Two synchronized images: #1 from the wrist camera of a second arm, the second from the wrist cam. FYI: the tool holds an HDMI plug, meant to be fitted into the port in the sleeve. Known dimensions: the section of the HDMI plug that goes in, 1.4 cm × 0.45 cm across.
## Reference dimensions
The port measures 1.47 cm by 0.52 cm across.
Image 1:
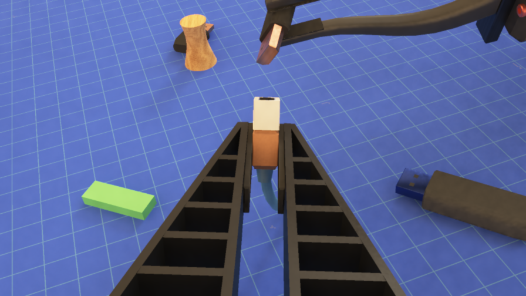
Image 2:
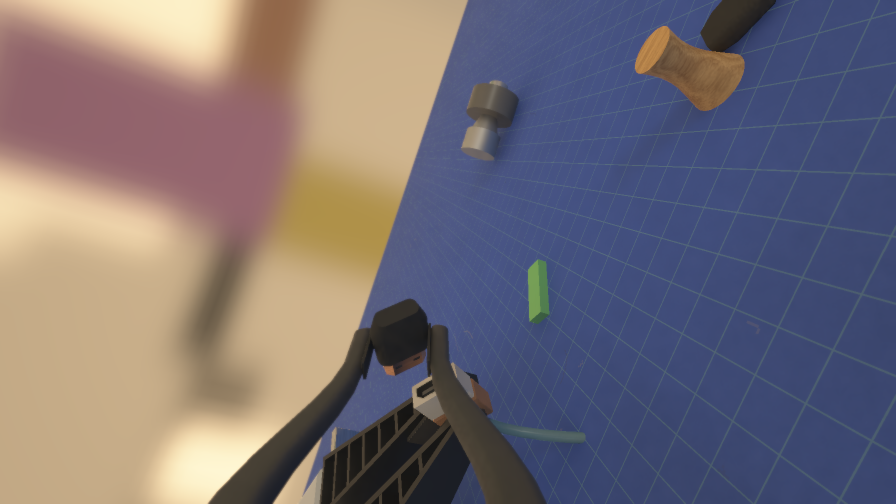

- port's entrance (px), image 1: [266, 98]
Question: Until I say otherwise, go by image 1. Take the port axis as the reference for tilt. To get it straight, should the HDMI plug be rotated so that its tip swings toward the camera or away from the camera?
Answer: Away from the camera
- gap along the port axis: 14.9 mm
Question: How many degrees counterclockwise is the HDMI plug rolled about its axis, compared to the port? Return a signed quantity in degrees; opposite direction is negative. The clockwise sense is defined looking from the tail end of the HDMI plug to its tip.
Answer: +16
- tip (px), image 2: [406, 363]
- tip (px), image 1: [268, 56]
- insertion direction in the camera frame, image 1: [-0.03, 0.99, 0.16]
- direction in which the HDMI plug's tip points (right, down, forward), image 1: [-0.23, 0.89, -0.38]
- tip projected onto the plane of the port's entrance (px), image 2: [433, 385]
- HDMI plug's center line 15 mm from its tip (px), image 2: [401, 338]
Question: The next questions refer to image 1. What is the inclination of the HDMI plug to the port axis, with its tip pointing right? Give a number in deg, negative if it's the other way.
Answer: -12
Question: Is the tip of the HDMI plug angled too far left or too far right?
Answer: Too far left
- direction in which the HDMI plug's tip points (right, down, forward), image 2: [0.03, 0.69, 0.73]
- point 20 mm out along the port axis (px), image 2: [396, 355]
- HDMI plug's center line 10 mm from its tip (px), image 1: [274, 33]
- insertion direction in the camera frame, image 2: [0.57, 0.62, 0.53]
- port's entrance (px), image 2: [433, 385]
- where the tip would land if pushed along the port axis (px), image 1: [266, 98]
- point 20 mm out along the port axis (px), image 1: [268, 41]
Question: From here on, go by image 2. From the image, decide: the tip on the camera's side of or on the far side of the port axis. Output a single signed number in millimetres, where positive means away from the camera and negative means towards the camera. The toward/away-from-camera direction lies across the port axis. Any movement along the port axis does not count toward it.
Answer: +0.2
